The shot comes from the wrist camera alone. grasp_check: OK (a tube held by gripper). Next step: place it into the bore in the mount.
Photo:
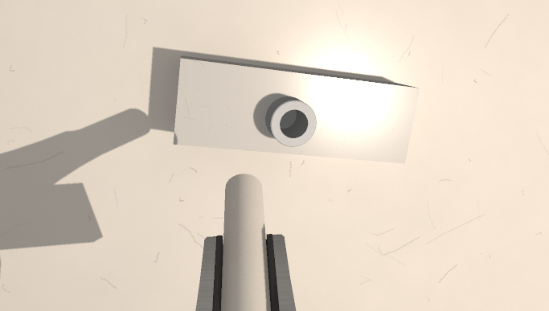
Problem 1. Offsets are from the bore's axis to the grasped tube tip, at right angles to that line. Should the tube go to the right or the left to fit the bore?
It should go to the right.
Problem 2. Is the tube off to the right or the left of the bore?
It's off to the left.
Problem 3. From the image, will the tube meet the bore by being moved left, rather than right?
No
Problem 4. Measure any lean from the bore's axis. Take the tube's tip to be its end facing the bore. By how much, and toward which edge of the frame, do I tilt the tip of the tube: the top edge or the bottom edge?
20° toward the bottom edge
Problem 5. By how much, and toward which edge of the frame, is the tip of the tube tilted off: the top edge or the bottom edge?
20° toward the top edge
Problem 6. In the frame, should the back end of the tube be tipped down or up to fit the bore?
up
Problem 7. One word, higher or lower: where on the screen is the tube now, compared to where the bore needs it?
lower
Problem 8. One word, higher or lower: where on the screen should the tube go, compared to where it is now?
higher
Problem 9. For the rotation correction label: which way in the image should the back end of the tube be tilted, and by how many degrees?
Right, 7°
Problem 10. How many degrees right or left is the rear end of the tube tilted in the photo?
7° left.
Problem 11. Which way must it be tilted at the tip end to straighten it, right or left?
left
